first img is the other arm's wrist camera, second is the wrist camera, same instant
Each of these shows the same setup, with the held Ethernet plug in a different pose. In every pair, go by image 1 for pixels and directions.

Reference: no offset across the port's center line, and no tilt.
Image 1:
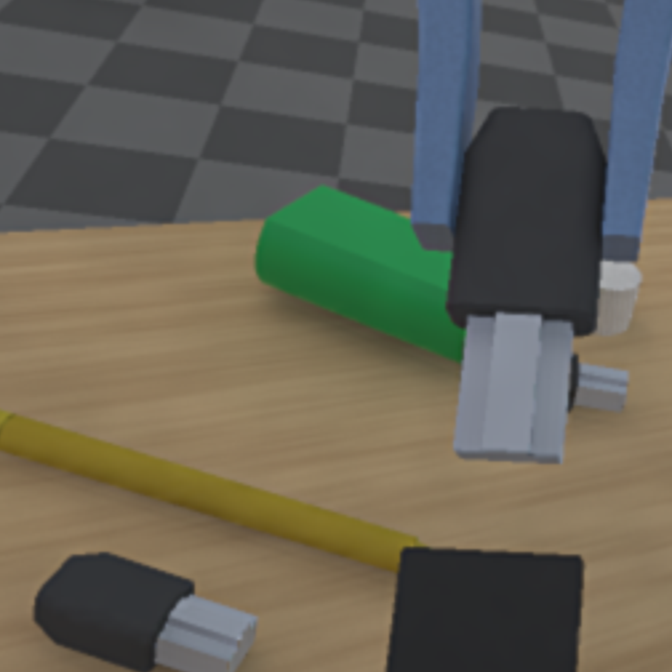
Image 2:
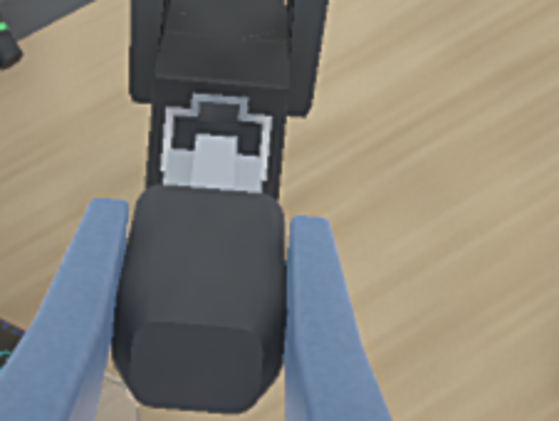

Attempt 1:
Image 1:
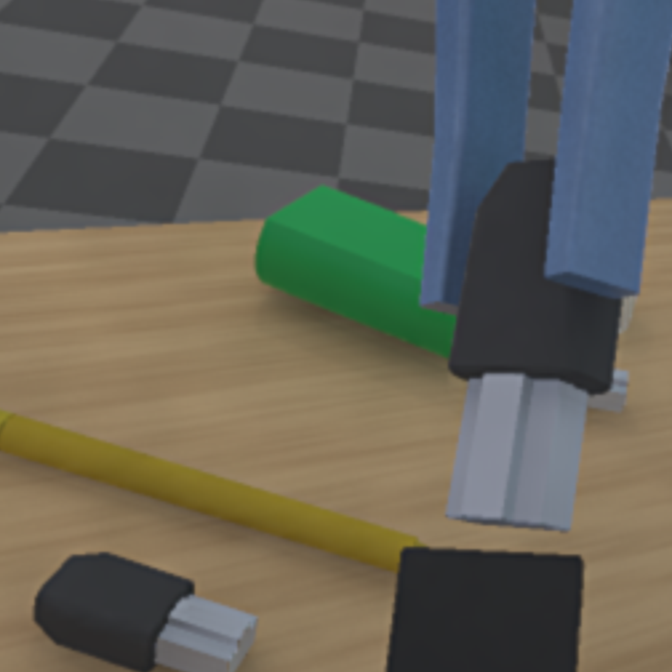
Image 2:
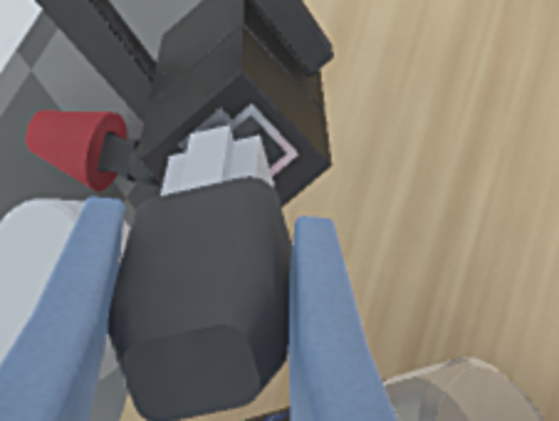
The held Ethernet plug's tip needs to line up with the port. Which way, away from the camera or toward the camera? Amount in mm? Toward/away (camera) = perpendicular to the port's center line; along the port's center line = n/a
away, 2 mm

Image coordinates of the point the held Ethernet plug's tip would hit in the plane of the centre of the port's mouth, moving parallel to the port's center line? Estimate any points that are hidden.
[505, 553]

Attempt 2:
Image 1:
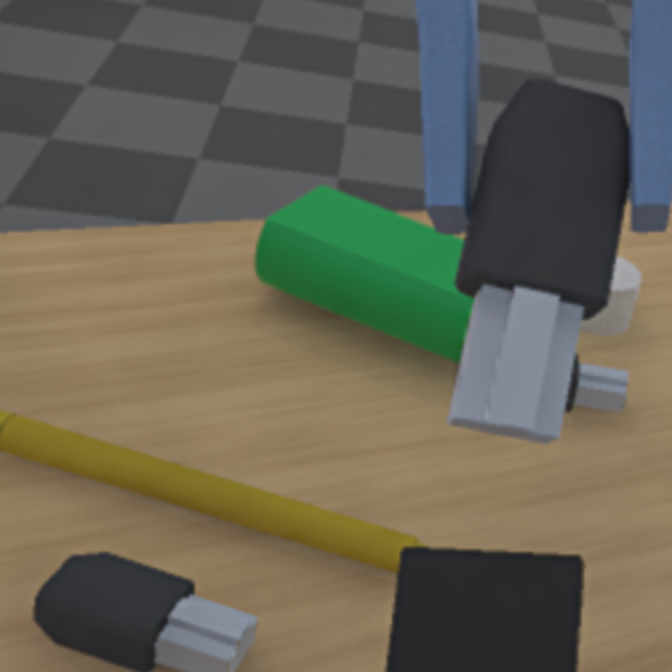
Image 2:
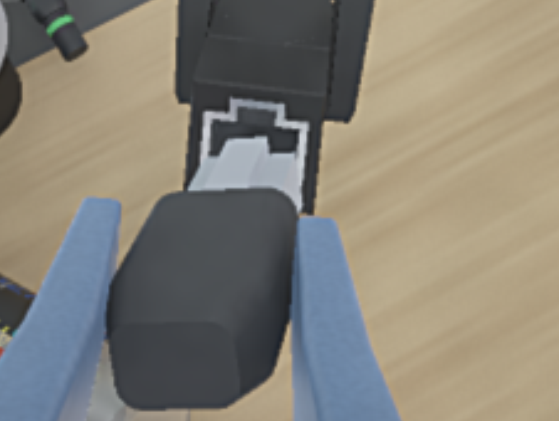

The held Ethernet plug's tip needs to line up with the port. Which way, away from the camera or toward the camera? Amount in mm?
away, 2 mm

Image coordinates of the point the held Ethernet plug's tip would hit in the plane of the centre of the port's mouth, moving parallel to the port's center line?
[489, 553]

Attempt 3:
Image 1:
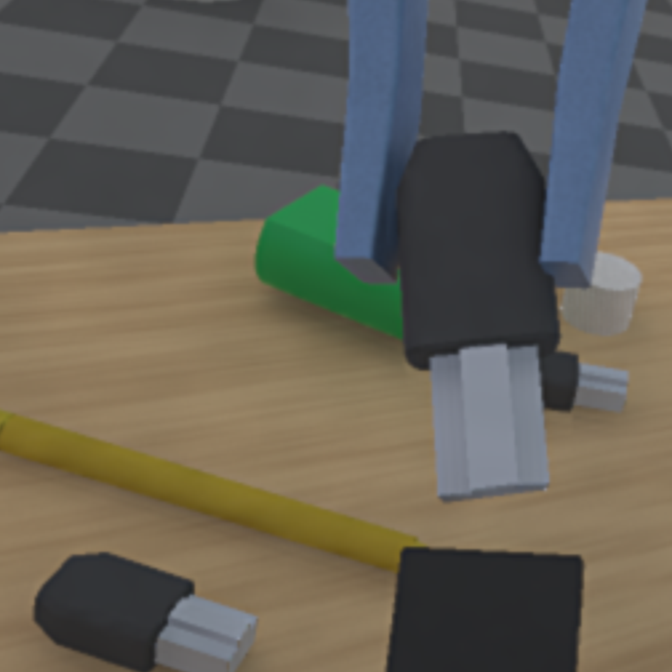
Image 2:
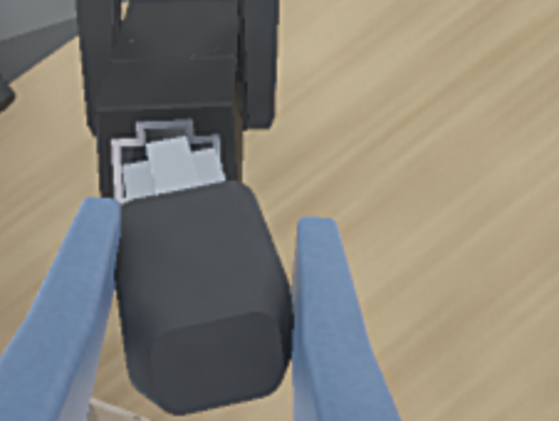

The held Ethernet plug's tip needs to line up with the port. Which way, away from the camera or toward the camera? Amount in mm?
away, 1 mm

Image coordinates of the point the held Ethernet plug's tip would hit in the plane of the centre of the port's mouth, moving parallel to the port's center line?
[488, 553]
